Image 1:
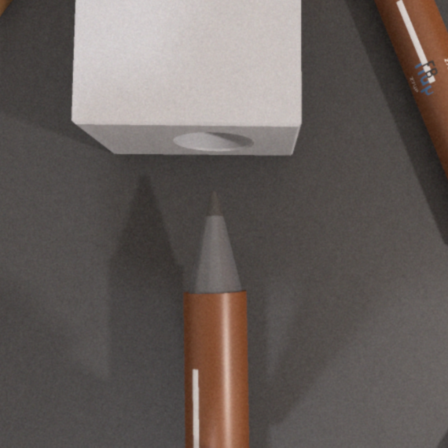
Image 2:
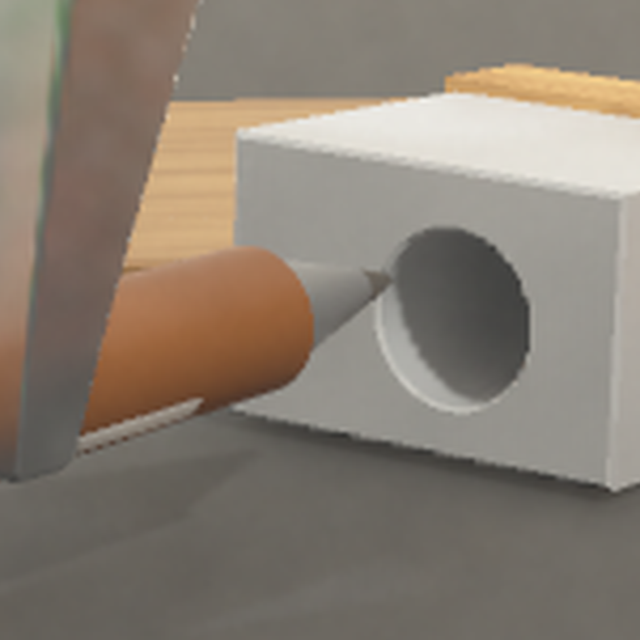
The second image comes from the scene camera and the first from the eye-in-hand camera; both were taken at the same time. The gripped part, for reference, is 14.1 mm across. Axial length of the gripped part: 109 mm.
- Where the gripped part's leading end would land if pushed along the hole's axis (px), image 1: (214, 136)
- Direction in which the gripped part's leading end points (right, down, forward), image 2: [0.46, -0.22, 0.86]
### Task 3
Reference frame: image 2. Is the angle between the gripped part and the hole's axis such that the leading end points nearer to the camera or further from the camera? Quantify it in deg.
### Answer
Further, 1 deg
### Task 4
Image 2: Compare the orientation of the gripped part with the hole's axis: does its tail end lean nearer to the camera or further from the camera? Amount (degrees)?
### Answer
Nearer, 1 deg
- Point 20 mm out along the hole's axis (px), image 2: (338, 350)
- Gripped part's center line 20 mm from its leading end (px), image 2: (268, 314)
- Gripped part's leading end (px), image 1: (213, 191)
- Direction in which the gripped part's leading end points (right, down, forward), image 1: [-0.02, -1.00, 0.06]
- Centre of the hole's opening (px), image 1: (214, 142)
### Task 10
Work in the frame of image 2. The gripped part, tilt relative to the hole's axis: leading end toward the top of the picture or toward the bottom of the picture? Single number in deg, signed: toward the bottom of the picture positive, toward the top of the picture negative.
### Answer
-1
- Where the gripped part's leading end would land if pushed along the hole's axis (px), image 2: (458, 261)
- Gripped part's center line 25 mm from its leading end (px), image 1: (215, 301)
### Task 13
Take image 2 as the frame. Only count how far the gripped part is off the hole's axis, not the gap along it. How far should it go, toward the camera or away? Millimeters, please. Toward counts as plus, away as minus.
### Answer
-2.7 mm
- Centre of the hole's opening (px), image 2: (451, 319)
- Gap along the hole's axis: 13.0 mm
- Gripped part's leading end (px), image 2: (386, 280)
